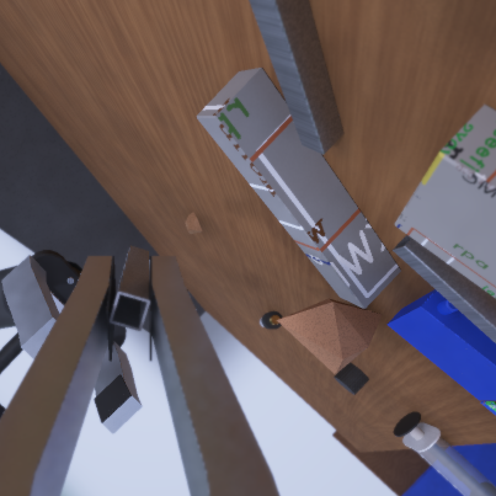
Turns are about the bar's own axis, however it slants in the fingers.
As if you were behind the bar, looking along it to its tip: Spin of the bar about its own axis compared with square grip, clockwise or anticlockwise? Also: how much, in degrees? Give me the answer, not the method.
17° clockwise
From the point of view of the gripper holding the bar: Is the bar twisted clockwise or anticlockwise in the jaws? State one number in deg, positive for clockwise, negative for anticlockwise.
17
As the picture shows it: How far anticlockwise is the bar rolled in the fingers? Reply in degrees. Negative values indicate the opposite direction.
-17
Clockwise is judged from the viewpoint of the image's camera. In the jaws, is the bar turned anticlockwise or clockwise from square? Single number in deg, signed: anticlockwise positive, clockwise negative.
-17
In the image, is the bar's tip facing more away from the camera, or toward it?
away
